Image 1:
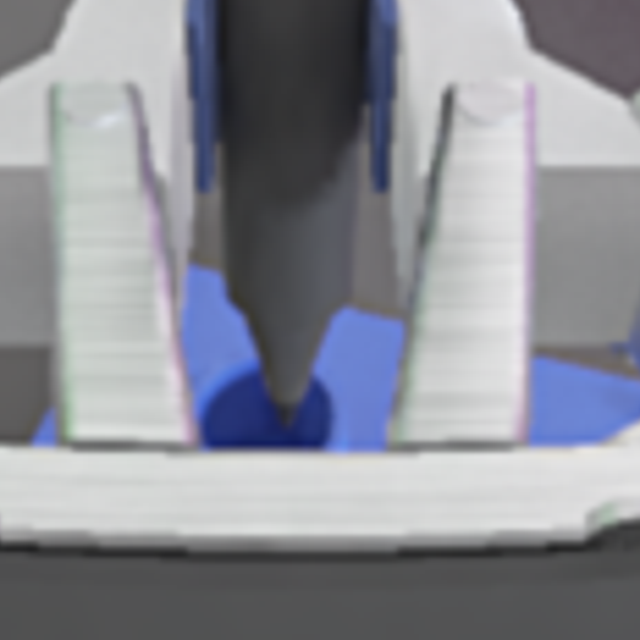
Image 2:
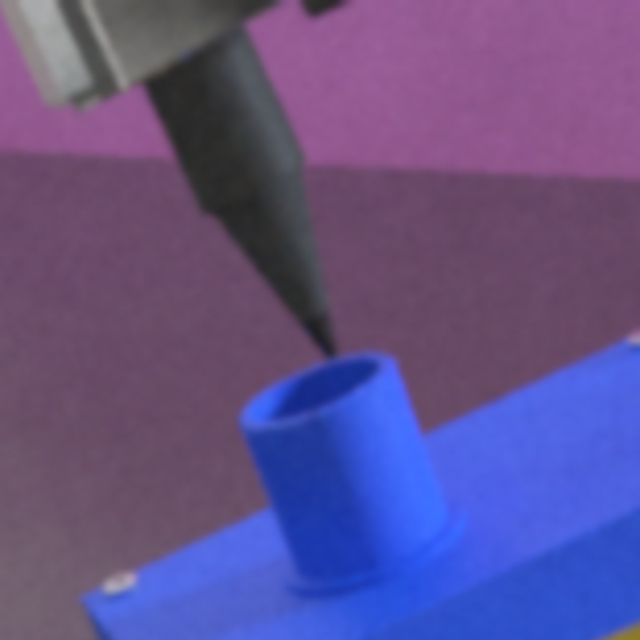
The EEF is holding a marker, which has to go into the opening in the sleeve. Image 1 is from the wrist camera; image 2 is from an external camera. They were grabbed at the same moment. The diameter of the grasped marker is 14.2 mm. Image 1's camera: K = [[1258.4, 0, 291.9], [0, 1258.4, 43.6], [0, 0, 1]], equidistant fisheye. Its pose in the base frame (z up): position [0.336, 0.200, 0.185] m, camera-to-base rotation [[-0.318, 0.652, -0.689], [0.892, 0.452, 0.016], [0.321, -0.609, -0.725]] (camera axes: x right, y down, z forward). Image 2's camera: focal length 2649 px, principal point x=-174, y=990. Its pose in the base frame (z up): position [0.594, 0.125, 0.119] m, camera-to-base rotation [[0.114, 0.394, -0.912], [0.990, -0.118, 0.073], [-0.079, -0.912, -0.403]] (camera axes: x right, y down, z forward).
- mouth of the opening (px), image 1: x=265, y=415
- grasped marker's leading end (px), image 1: x=285, y=422
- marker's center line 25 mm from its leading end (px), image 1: x=288, y=271
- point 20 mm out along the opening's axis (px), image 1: x=262, y=326
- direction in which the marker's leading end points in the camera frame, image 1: [-0.01, 0.84, 0.54]
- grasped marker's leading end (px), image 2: x=334, y=358
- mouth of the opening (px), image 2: x=314, y=389
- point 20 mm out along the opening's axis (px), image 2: x=260, y=243
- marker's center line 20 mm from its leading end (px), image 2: x=266, y=212
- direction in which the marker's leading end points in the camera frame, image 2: [0.47, 0.86, 0.23]
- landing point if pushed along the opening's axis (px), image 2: x=342, y=380
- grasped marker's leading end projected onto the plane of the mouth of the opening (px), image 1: x=286, y=434
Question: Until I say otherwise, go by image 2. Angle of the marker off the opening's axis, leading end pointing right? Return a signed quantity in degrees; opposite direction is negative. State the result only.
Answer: 4.7
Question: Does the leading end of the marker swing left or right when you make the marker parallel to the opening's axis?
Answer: left
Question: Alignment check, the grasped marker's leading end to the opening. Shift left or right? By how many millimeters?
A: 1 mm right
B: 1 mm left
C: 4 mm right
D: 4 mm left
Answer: D
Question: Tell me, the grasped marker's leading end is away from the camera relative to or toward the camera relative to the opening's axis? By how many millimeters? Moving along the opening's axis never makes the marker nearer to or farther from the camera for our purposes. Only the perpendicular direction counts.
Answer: 1 mm toward
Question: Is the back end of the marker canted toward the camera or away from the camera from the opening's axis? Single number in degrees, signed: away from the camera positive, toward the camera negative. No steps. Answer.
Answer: 9.7
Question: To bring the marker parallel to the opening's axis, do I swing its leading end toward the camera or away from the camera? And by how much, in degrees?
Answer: 9.7° away
